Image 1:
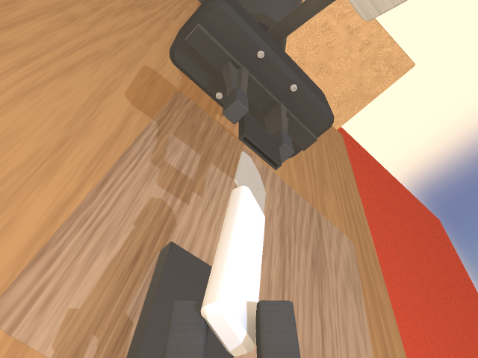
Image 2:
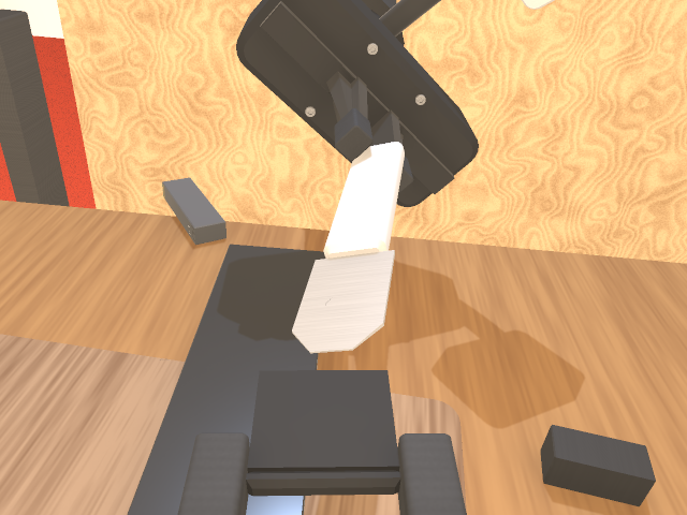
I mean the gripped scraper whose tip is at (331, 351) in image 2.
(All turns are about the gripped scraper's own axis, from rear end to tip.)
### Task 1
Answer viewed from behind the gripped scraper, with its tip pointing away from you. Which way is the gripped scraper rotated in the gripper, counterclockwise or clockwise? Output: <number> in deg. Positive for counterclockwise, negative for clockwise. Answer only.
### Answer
28
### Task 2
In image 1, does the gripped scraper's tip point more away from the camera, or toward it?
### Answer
away
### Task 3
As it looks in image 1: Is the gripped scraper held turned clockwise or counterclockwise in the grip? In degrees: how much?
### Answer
counterclockwise, 28°
